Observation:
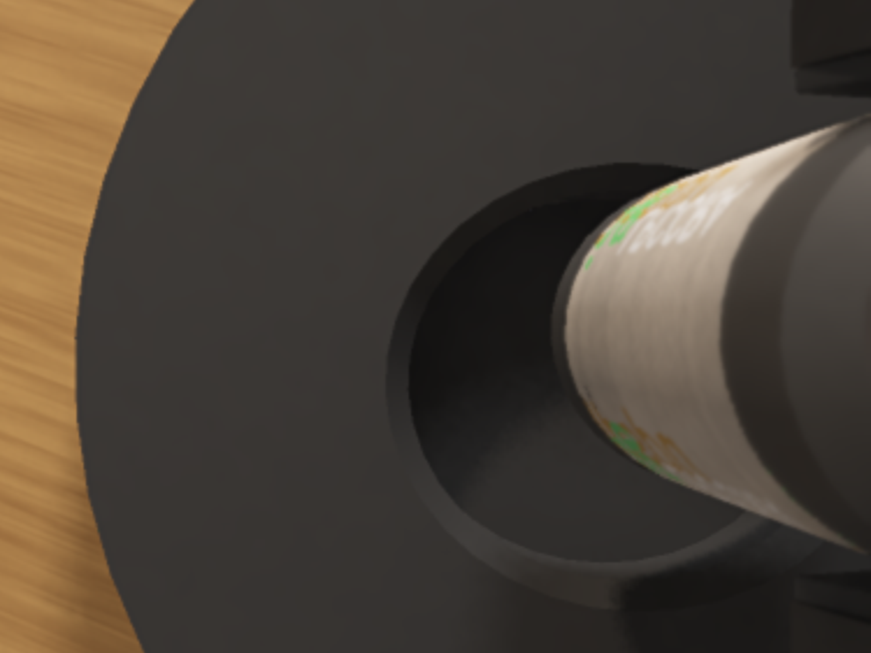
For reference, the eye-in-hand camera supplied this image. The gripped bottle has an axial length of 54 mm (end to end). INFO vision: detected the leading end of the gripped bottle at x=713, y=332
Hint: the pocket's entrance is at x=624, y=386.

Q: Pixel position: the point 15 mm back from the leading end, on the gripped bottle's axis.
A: x=809, y=333
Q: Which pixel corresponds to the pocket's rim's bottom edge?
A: x=599, y=582
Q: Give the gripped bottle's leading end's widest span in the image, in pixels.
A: 286 px
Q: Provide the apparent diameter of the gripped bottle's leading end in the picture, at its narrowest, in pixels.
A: 249 px
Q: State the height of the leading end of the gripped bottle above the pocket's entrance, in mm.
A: 7.1 mm
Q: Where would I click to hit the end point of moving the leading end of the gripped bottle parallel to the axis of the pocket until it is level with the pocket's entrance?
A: x=678, y=330
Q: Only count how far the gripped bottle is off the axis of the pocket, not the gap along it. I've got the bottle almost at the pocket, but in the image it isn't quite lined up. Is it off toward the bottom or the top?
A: top
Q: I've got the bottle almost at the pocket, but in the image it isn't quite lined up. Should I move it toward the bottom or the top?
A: bottom
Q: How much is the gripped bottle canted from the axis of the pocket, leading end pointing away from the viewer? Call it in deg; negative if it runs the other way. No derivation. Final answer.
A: 0.1
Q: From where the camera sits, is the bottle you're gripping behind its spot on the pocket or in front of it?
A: Behind
